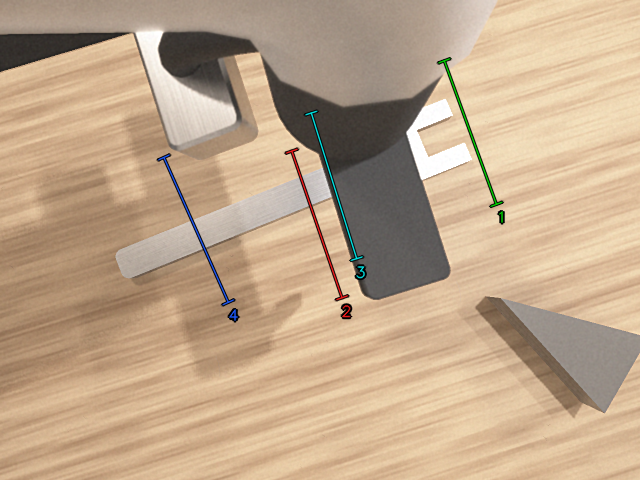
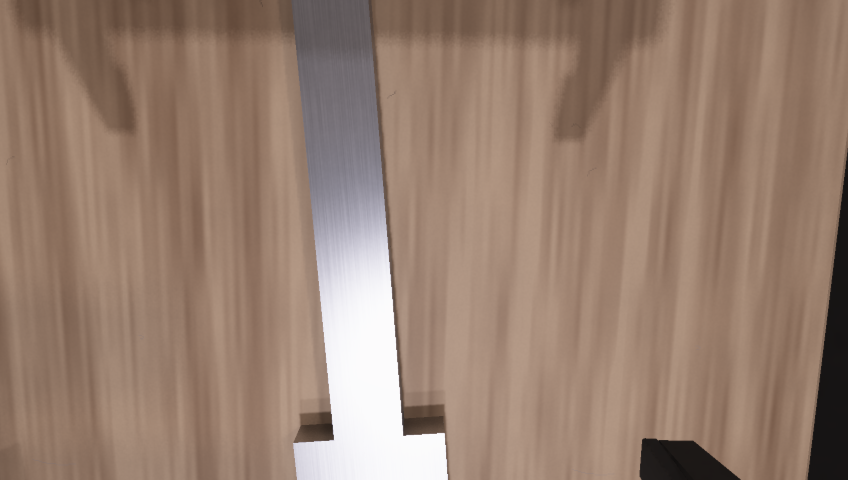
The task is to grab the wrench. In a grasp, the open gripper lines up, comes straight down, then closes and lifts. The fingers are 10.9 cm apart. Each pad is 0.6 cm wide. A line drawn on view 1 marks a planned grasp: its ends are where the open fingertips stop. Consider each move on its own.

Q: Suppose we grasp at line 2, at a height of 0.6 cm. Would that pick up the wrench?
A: Yes.

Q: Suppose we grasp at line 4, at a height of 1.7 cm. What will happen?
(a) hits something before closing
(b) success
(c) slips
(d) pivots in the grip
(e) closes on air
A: e

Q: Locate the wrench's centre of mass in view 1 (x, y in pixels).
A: (305, 192)

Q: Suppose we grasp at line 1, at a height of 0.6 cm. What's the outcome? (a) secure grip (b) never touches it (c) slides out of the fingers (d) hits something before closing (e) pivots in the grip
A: b
